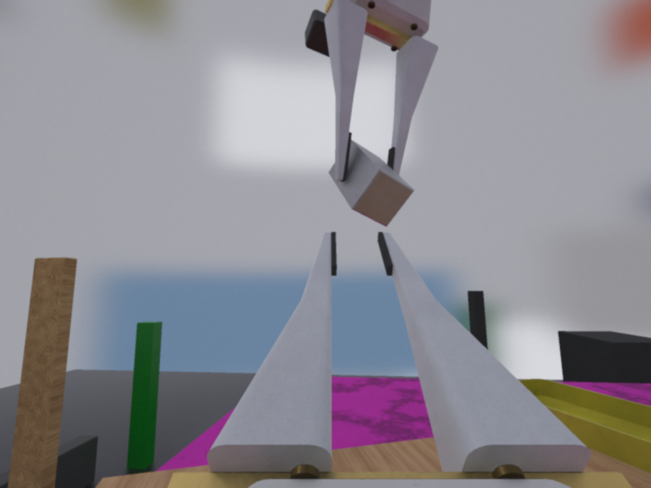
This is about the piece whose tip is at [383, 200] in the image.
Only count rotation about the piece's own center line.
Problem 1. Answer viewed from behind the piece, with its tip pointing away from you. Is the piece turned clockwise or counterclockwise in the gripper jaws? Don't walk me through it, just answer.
Counterclockwise
